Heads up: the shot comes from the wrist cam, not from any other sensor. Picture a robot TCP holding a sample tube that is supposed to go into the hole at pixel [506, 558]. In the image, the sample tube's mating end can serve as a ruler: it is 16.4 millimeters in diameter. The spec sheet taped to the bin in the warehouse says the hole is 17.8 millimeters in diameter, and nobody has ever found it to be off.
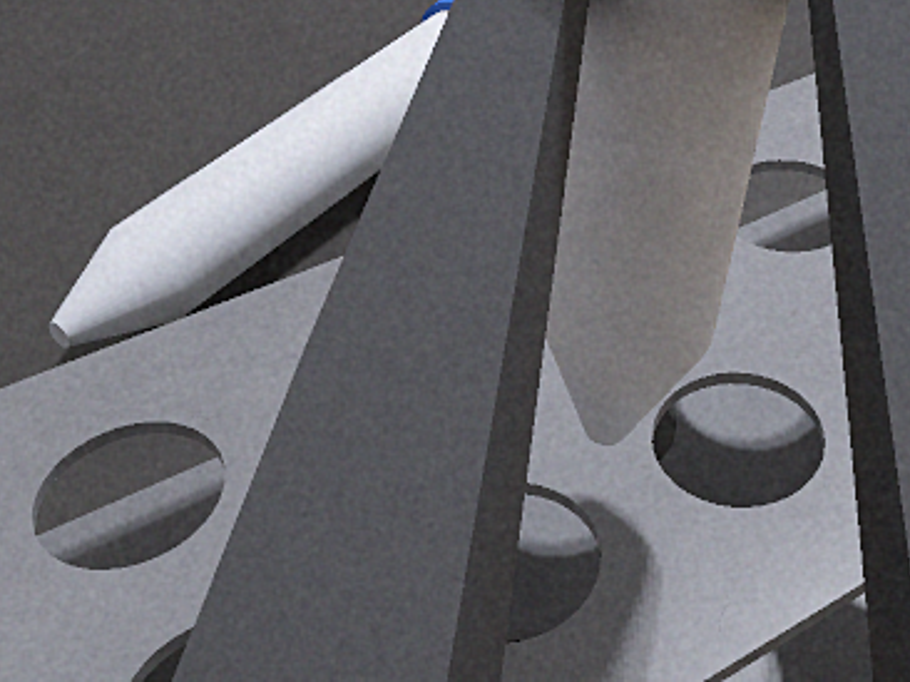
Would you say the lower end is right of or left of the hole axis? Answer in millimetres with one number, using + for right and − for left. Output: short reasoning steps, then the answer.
Lower end at (605,428), hole at (506,558)
Gap along the axis ≈ 7.7 mm
Pushed straight in, it lands at (605,484)
Its miss has a component of 102.1 px right
Scale that way ≈ 10.47 px/mm
Offset = 102.1 / 10.47 = 9.8 mm
Answer: +9.8
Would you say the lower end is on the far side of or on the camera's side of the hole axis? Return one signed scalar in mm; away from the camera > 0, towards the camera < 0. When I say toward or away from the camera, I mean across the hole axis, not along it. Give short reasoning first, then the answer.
Lower end at (605,428), hole at (506,558)
Gap along the axis ≈ 7.7 mm
Pushed straight in, it lands at (605,484)
Its miss has a component of 66.7 px away from the camera
Scale that way ≈ 8.56 px/mm
Offset = 66.7 / 8.56 = 7.8 mm
Answer: +7.8
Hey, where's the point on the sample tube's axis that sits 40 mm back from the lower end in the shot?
(668,89)
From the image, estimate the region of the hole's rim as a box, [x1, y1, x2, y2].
[409, 482, 600, 643]
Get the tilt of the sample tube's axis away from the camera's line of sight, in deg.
43 degrees
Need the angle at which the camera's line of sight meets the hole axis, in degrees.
39 degrees
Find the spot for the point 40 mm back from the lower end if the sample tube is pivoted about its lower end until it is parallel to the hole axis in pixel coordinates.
(603,85)
